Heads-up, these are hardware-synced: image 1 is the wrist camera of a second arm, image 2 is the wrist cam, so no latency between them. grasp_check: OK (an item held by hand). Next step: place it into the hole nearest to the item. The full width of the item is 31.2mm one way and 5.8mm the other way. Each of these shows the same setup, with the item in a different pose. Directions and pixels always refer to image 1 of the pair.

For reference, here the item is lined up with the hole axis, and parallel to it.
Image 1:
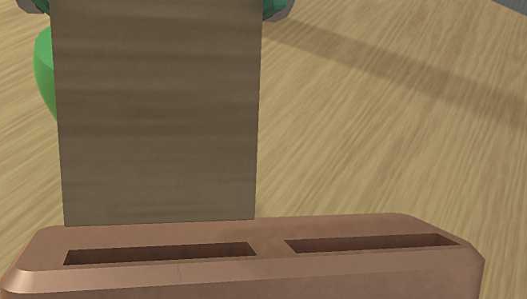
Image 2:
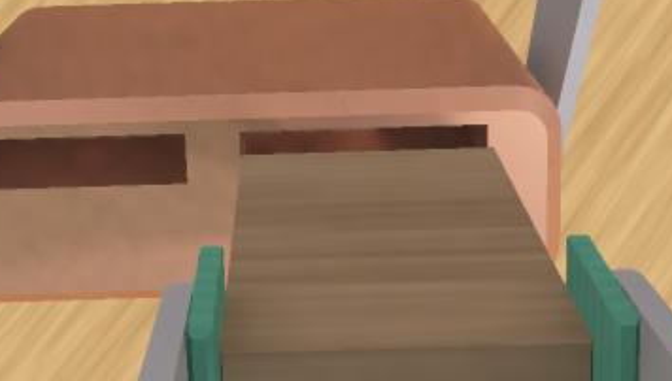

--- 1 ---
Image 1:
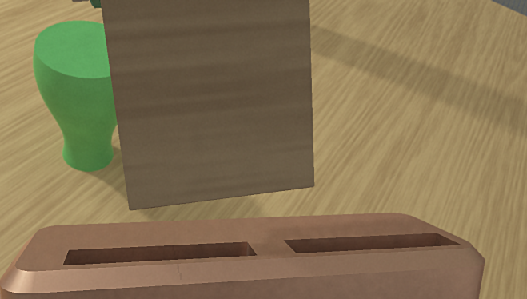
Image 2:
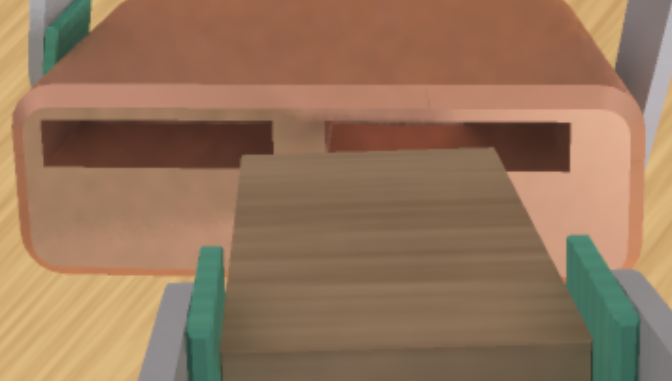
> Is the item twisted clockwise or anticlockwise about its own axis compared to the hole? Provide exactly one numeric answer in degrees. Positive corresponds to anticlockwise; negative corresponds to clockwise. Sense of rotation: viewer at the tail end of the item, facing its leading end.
0
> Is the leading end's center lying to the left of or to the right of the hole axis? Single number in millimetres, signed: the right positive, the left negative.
+10
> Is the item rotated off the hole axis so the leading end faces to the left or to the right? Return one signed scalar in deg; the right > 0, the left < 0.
+6
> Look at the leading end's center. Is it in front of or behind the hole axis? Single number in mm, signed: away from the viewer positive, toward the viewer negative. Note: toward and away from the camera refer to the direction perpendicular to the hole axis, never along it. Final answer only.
+1
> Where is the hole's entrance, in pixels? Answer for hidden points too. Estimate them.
(162, 252)
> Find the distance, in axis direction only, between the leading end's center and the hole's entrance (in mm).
10
